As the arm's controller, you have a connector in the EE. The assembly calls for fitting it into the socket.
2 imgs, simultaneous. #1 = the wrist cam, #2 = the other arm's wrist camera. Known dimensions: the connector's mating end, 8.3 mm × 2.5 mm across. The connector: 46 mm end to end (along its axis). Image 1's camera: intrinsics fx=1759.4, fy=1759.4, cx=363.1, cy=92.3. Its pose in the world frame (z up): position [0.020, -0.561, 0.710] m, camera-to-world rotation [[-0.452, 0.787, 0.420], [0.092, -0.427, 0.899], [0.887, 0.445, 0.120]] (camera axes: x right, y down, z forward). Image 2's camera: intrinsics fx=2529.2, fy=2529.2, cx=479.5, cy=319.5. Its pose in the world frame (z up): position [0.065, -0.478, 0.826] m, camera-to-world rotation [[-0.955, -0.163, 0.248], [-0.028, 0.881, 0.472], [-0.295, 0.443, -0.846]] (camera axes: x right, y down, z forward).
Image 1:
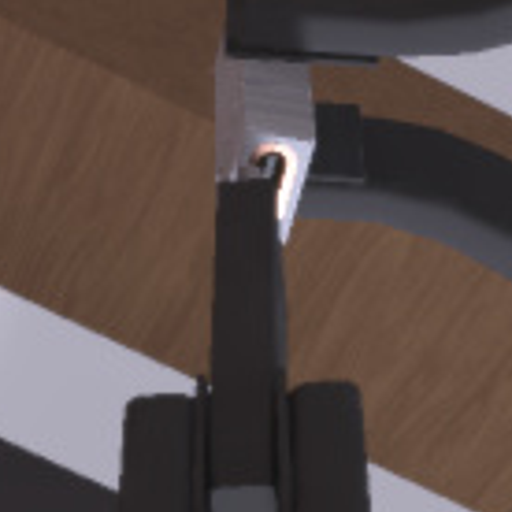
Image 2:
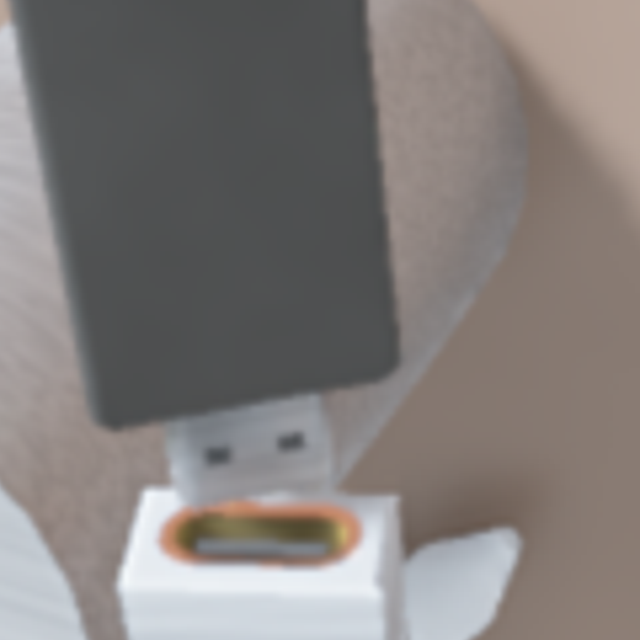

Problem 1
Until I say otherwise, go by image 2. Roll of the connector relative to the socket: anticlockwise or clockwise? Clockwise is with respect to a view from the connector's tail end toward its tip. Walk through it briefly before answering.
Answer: Across its tip, its midline runs from (177, 500) to (338, 469)
Matched to the socket, that would run from (178, 483) to (339, 485)
So it's rolled about 18° anticlockwise
So: Anticlockwise

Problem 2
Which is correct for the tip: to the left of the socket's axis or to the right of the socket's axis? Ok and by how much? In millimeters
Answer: Right, 0.3 mm

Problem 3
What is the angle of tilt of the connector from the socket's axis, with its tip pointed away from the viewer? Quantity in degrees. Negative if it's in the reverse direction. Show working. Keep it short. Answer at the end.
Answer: Tip at (258, 484)
20 mm back along its center line: (209, 150)
If it were straight, that would be at (214, 157)
The difference has a component of 8.0 px away from the viewer
At about 12.57 px/mm, that's 8.0 / 12.57 = 0.6 mm
Its tail end leans asin(0.6 / 20) = 2° that way, so its tip points toward the viewer
So: -2

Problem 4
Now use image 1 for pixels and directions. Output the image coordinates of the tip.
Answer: (253, 198)

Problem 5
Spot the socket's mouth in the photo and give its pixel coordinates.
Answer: (265, 187)

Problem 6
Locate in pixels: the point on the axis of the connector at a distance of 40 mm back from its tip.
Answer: (250, 491)

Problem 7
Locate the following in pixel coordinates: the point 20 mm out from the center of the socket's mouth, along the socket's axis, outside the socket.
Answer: (272, 313)

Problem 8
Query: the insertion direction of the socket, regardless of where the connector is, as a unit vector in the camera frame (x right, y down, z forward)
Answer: [-0.08, -0.52, 0.85]

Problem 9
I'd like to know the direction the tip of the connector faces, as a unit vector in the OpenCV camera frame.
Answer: [-0.05, -0.53, 0.85]

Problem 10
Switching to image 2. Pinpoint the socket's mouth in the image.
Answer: (260, 535)

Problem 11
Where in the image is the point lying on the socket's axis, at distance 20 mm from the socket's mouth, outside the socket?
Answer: (215, 215)

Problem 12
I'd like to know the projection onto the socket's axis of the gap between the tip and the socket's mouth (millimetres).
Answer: 2.3 mm

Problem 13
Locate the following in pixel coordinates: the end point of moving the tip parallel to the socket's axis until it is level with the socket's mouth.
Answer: (263, 517)

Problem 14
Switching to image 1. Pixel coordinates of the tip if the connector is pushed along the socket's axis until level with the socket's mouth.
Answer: (252, 185)

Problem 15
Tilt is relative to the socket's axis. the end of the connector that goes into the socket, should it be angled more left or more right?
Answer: left

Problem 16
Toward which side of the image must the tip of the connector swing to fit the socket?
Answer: Left

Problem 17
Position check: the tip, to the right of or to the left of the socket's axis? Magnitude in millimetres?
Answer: Left, 1.3 mm

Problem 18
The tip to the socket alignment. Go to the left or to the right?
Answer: Right

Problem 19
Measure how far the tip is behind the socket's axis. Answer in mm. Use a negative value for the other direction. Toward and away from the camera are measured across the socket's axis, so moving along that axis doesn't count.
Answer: -0.3
